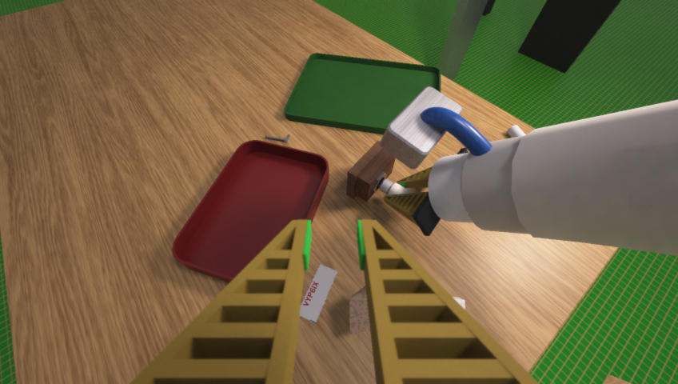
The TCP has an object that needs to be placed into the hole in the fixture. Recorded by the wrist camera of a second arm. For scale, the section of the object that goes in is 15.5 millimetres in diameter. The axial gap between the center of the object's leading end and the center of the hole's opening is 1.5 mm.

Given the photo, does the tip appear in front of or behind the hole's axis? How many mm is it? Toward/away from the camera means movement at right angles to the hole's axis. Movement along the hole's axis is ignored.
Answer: Hard to tell from this view: probably between 6.0 mm in front and 15.0 mm behind. A closer look or another angle would help.
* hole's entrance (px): x=380, y=182
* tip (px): x=381, y=183
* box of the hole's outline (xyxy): [376, 177, 384, 188]
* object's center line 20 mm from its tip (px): x=396, y=192
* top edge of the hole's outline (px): x=384, y=177
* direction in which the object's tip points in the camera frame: [-0.78, -0.52, 0.36]
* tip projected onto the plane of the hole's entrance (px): x=380, y=182
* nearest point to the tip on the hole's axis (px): x=381, y=183
